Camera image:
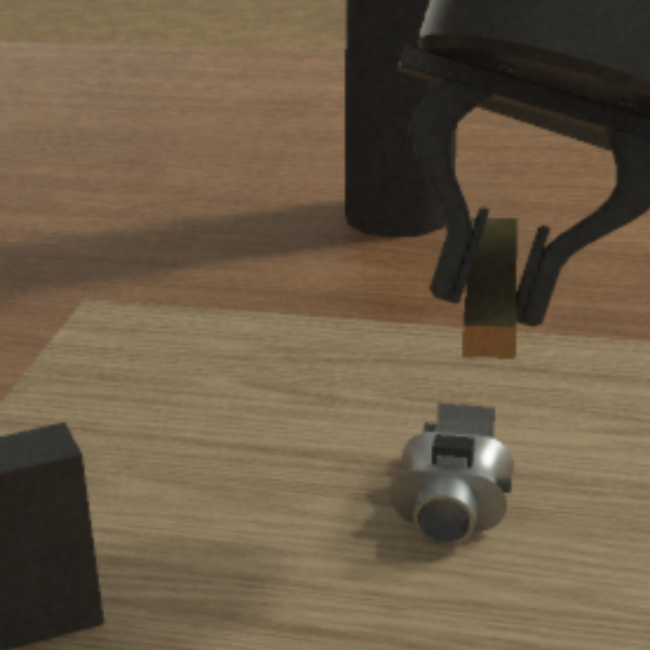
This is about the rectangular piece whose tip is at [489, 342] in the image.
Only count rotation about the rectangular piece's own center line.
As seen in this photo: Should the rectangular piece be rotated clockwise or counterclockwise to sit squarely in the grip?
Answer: clockwise
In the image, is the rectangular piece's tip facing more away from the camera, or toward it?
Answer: toward
